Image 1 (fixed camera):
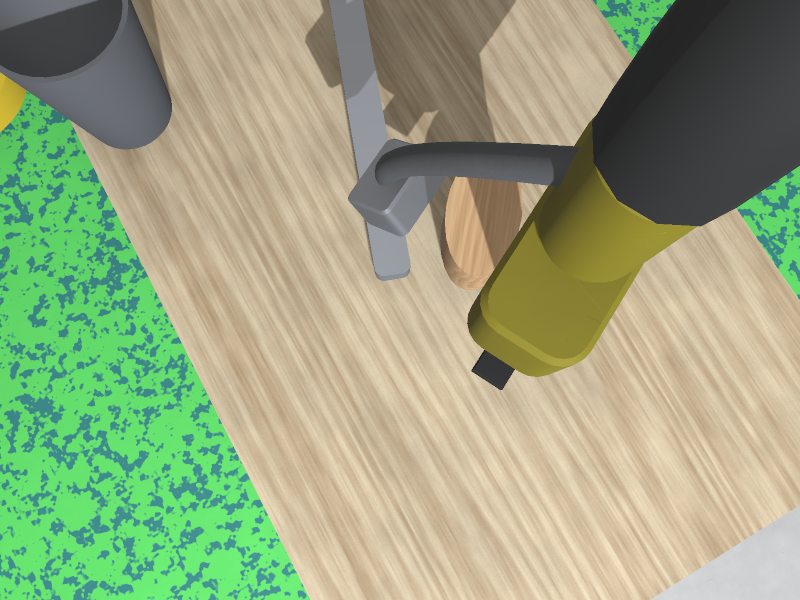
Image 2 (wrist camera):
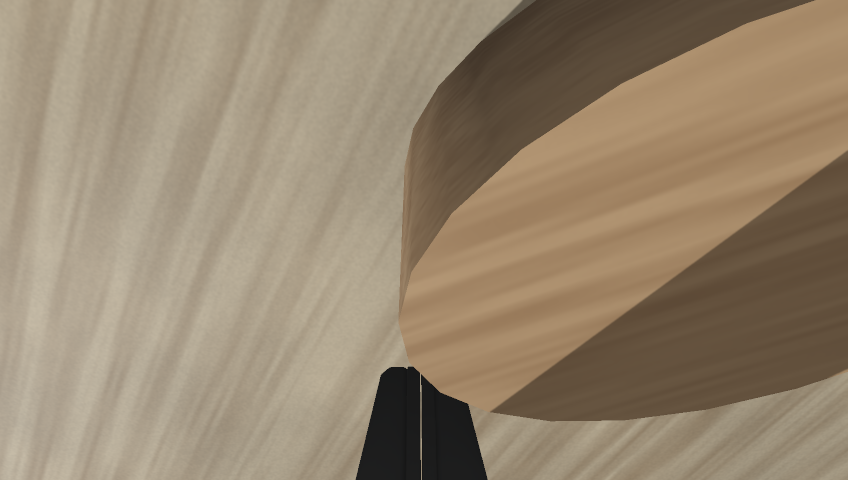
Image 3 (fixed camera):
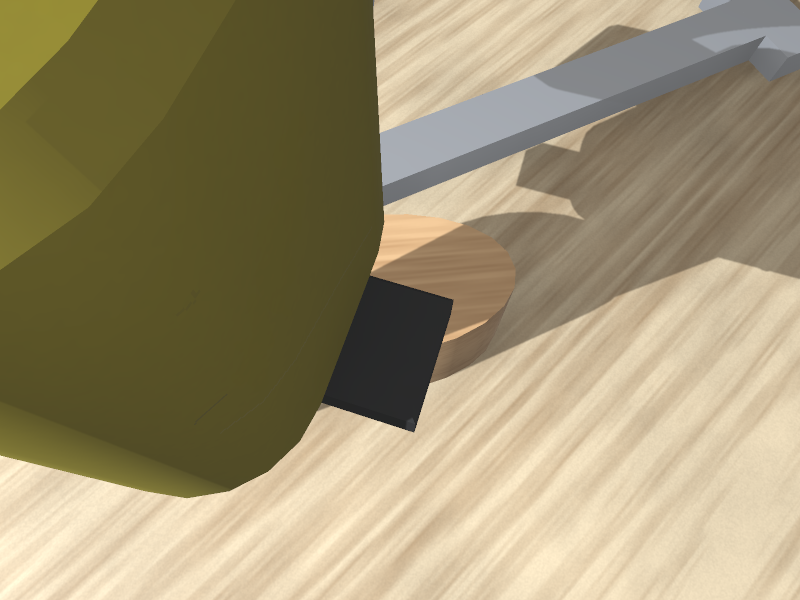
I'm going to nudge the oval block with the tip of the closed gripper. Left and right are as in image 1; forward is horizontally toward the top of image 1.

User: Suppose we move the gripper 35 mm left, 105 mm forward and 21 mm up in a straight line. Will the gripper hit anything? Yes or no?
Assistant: Yes
